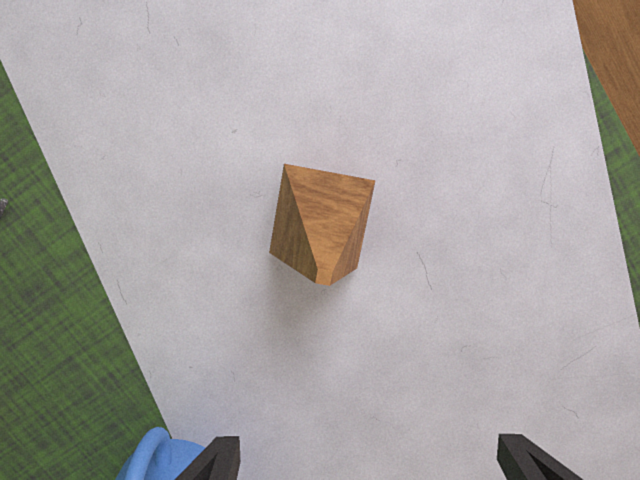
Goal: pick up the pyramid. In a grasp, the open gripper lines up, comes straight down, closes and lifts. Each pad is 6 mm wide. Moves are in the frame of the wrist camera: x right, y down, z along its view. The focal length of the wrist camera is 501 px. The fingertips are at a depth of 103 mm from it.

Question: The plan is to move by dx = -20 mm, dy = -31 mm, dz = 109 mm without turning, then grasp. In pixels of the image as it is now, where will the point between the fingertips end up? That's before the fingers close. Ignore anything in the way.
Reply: [296, 268]

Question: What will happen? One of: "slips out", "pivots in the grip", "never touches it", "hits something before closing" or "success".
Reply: success
